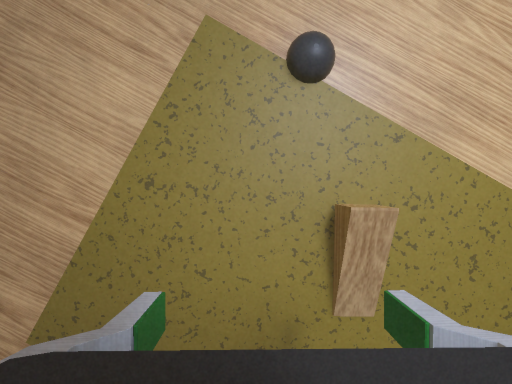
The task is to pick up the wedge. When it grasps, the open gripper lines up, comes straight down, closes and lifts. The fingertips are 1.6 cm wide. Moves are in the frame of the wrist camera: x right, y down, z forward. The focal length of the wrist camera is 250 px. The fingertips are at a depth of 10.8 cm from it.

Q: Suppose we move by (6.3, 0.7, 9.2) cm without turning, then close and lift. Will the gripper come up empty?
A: No

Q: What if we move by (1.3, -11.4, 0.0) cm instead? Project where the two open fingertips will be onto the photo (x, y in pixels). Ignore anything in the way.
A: (196, 44) and (413, 46)

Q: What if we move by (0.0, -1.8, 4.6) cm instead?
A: (192, 245) and (345, 244)

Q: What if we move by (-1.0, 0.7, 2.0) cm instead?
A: (160, 305) and (343, 304)

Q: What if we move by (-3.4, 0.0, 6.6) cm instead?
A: (150, 265) and (285, 264)
